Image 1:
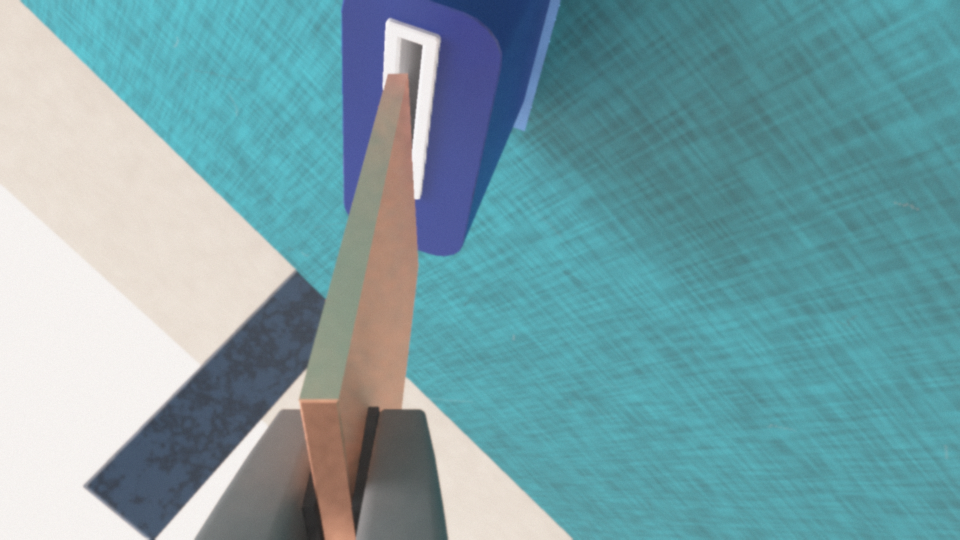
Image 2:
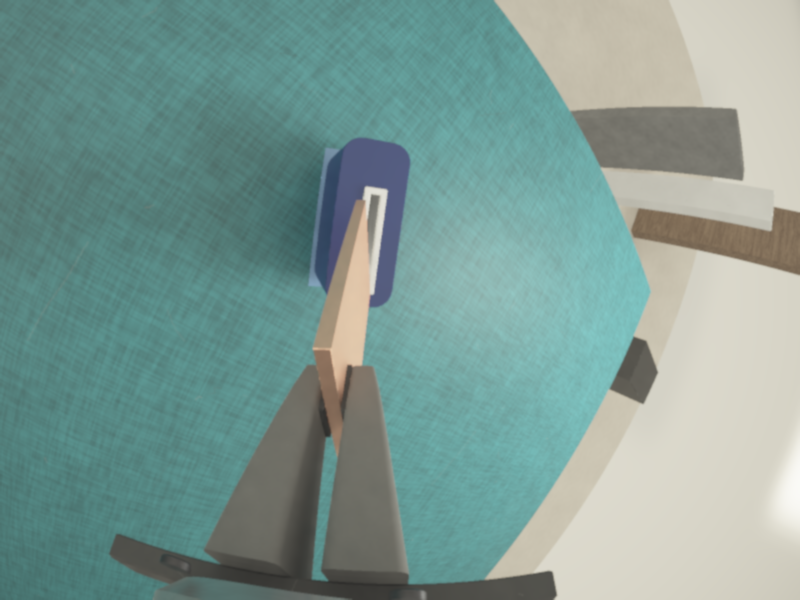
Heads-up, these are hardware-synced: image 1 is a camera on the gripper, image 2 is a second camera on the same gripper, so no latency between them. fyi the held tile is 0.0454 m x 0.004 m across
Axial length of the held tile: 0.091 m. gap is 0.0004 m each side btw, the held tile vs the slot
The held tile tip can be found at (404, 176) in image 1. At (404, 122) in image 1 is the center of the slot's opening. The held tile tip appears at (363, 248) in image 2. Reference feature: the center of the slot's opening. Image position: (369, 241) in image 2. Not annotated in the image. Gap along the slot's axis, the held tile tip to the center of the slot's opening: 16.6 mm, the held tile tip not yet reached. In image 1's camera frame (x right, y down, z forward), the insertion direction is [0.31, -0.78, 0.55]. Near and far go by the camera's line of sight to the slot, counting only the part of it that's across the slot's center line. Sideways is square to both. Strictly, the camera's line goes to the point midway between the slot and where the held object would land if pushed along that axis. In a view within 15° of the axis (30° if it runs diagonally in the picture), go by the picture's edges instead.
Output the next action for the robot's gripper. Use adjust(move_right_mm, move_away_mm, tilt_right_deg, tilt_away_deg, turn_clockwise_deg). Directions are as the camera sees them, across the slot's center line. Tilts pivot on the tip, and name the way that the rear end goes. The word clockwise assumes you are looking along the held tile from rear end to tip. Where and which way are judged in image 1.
adjust(-5.5, 3.9, -8, 26, 12)

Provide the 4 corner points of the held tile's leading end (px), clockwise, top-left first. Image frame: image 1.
(387, 73), (408, 73), (418, 265), (401, 265)

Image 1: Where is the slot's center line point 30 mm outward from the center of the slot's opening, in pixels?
(351, 220)

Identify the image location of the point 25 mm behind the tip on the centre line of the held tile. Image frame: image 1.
(393, 240)

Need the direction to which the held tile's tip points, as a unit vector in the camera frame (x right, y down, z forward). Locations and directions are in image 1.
[0.00, -0.57, 0.82]

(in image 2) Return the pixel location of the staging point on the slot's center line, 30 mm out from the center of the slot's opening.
(386, 247)

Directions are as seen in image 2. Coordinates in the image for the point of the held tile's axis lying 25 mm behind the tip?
(358, 277)

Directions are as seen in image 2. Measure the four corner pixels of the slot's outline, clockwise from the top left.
(370, 193), (380, 195), (368, 288), (358, 287)

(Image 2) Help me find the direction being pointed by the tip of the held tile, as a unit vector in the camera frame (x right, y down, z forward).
[0.00, -0.57, 0.82]

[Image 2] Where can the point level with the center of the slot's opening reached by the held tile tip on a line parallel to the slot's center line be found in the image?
(356, 245)

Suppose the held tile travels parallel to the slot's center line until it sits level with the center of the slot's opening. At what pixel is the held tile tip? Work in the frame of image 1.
(431, 124)

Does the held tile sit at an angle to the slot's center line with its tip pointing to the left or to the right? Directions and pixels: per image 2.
right

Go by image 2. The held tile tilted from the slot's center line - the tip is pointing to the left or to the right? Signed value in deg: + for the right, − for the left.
+16.9
